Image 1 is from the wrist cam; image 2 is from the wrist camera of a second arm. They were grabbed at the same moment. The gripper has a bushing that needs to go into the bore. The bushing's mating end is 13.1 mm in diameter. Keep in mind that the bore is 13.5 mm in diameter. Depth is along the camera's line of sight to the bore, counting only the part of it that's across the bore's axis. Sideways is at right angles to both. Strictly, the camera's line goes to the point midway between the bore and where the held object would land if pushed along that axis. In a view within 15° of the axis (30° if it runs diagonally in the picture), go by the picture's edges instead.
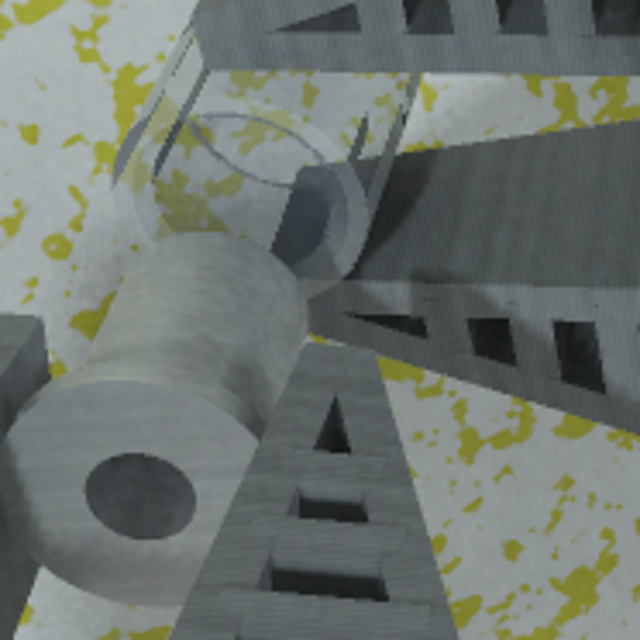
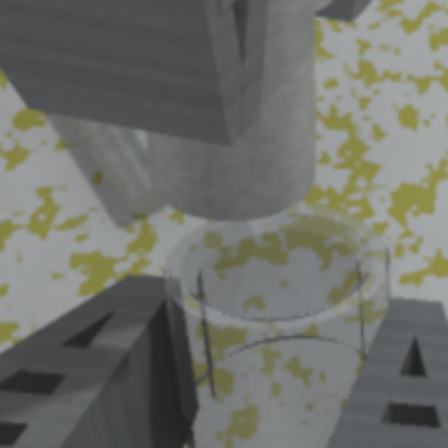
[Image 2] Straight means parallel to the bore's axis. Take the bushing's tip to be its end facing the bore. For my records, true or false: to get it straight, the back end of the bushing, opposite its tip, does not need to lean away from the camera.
False
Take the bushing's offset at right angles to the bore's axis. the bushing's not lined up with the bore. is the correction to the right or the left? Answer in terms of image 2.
to the right
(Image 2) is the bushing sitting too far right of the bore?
no
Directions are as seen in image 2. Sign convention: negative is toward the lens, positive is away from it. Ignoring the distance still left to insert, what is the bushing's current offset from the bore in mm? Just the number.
1.4
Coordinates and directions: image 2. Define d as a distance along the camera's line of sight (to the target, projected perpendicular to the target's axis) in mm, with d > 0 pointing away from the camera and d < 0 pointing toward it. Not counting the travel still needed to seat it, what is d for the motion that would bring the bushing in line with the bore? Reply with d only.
-1.4
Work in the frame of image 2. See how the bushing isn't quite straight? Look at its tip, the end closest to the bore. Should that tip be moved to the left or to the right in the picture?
Right
